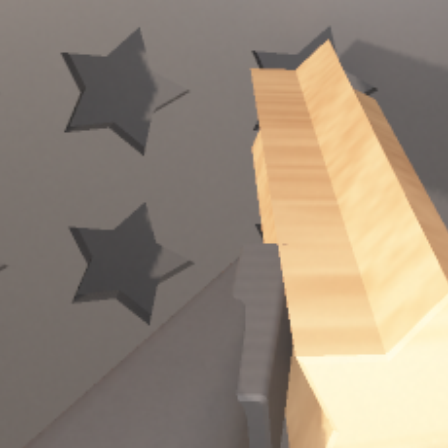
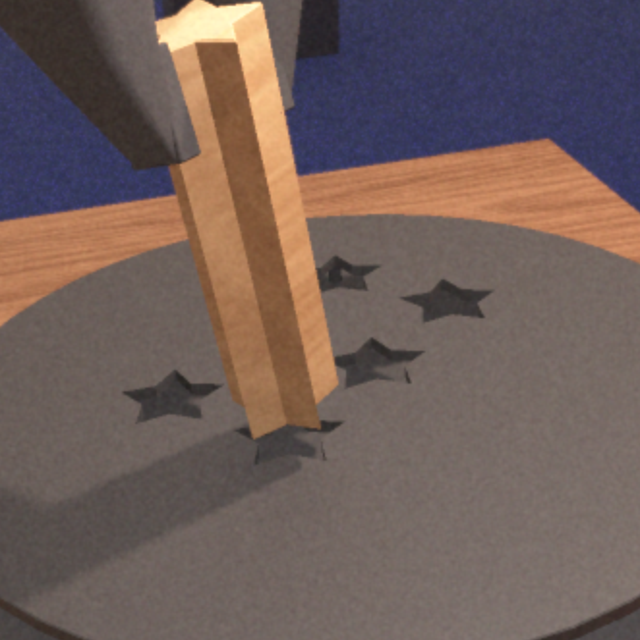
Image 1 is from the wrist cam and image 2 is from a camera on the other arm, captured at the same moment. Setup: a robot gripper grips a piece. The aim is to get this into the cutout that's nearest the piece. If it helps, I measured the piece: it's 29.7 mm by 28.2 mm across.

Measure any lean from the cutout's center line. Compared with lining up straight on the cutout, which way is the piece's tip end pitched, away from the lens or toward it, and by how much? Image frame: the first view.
Away from the lens, 2°

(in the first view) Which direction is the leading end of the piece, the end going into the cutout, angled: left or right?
left

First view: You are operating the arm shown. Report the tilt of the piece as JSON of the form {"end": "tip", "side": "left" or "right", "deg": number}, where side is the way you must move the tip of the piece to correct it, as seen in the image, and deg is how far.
{"end": "tip", "side": "right", "deg": 10}
